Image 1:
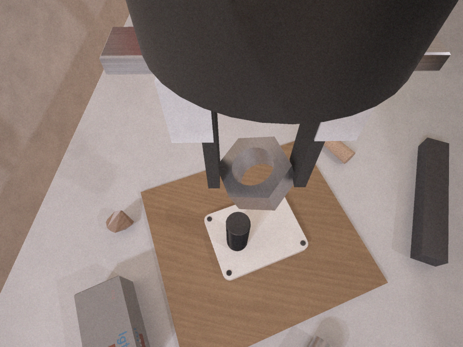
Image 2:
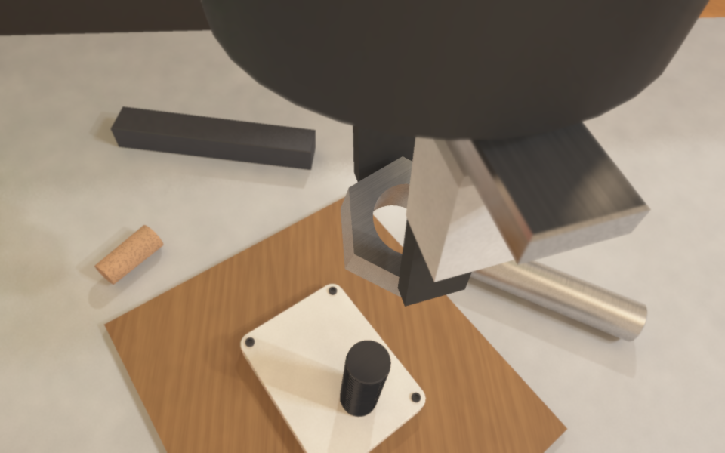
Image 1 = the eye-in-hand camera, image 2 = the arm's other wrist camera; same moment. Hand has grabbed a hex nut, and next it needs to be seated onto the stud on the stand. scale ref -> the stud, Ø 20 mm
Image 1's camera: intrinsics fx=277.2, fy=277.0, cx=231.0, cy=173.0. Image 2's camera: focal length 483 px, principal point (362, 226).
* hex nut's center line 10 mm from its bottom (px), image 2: (403, 226)
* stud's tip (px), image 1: (238, 223)
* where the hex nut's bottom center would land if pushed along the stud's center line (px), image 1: (250, 227)
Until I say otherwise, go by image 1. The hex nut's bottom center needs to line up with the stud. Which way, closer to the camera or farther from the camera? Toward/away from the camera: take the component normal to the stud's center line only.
farther
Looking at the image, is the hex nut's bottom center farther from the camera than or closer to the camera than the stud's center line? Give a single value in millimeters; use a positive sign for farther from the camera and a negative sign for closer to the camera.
-1.8
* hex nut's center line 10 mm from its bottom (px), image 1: (255, 172)
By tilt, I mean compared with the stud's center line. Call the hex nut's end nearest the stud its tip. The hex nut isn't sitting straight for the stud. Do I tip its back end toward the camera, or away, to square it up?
Away
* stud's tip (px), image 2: (368, 361)
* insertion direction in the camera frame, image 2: [-0.08, 0.57, 0.82]
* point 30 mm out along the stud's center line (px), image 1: (239, 209)
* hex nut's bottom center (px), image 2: (394, 236)
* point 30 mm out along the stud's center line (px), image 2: (376, 333)
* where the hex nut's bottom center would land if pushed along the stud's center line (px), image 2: (369, 338)
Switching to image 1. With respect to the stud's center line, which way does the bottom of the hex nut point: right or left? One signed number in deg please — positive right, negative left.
+17
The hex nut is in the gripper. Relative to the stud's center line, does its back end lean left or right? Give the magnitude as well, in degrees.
17 degrees left
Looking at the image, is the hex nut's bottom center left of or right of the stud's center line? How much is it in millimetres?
10.1 mm right
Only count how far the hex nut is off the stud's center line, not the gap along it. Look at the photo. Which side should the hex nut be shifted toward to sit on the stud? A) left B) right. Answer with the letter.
A
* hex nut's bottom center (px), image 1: (260, 180)
